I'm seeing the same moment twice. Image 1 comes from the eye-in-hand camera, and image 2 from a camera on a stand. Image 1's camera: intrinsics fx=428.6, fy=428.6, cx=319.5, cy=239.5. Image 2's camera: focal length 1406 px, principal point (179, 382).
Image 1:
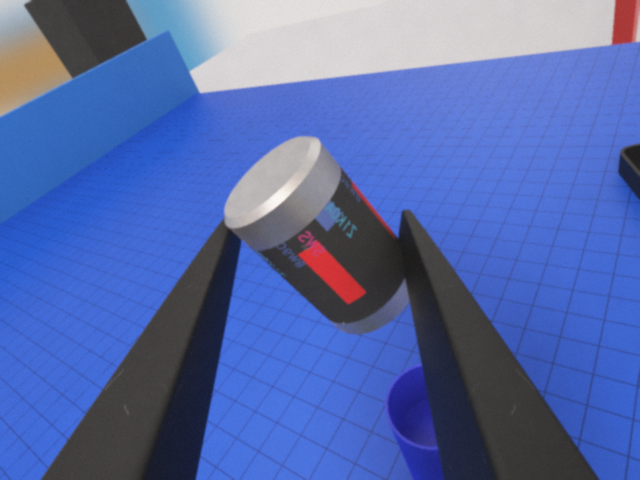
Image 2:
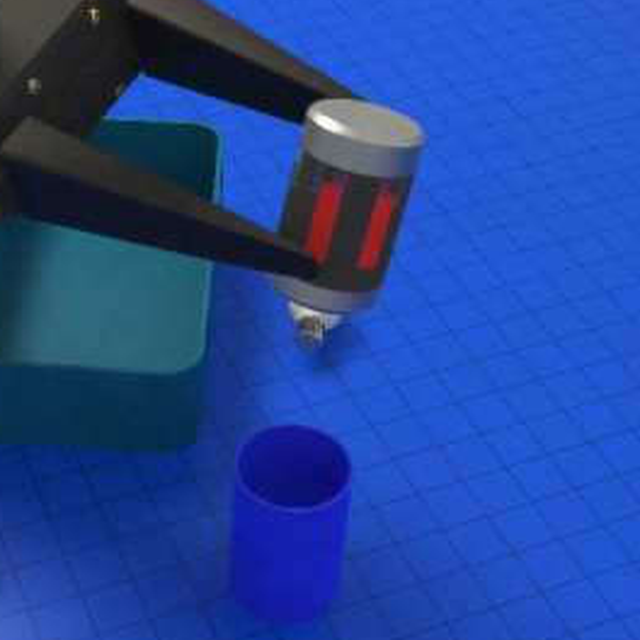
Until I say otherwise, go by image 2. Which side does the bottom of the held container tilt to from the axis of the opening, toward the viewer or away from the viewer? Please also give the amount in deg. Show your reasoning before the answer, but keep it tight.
If it were straight, the held container would be seen about 50° from end-on
It's seen about 67° from end-on
Its rear end leans 67 - 50 = 17° away from the viewer, so its bottom points toward the viewer
Answer: toward, 17°
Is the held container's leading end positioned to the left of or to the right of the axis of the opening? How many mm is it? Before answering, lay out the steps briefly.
Bottom at (320, 291), opening at (293, 466)
Gap along the axis ≈ 74.7 mm
Pushed straight in, it lands at (304, 453)
Its miss has a component of 10.0 px to the right
Scale that way ≈ 2.87 px/mm
Offset = 10.0 / 2.87 = 3.5 mm
Answer: right, 3.5 mm
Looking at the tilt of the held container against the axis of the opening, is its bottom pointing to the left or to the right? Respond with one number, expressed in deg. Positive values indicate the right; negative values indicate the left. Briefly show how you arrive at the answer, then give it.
Bottom at (320, 291)
50 mm back along its center line: (361, 142)
If it were straight, that would be at (333, 159)
The difference has a component of 26.9 px to the right
At about 3.42 px/mm, that's 26.9 / 3.42 = 7.9 mm
Its rear end leans asin(7.9 / 50) = 9° that way, so its bottom points to the left
Answer: -9
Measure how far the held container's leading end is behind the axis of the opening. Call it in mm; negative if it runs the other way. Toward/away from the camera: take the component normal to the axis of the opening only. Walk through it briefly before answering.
Image 2: bottom at (320, 291), opening at (293, 466)
Image 1: bottom at (375, 292), opening at (431, 402)
Let g be the gap along the axis, d the offset away from image 2's camera, and s the offset to the right in image 2
s ≈ 3.5 mm
In image 2 it looks 55.7 mm out along the axis: 0.68 g + 0.73 d = 55.7
In image 1 it looks -7.4 mm across the axis (right is positive): -0.91 d - 0.41 s = -7.4
Solving: g = 74.9 mm, d = 6.6 mm
Answer: 6.6
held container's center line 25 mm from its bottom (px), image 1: (333, 247)
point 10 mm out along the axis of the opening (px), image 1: (427, 390)
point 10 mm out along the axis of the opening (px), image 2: (295, 446)
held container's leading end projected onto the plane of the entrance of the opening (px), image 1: (414, 405)
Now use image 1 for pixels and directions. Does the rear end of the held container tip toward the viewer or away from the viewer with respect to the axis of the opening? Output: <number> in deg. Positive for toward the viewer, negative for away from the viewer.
-2
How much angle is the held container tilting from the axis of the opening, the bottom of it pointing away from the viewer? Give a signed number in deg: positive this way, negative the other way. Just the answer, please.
-2
